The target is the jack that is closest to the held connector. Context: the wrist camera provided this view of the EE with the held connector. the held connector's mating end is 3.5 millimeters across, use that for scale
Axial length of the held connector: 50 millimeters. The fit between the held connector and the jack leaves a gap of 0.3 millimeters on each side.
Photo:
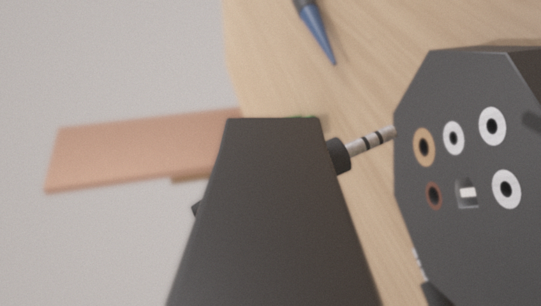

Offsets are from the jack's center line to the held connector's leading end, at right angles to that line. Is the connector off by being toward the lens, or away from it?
Away from the lens, 3 mm.

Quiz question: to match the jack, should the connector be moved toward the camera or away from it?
Toward it

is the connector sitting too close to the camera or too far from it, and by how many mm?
too far from the camera, 3 mm

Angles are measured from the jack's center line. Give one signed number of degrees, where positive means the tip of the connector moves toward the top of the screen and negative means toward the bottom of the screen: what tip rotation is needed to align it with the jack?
-15.0

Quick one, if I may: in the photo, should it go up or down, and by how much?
Down, 2 mm

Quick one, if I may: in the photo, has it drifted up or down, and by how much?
Up, 2 mm
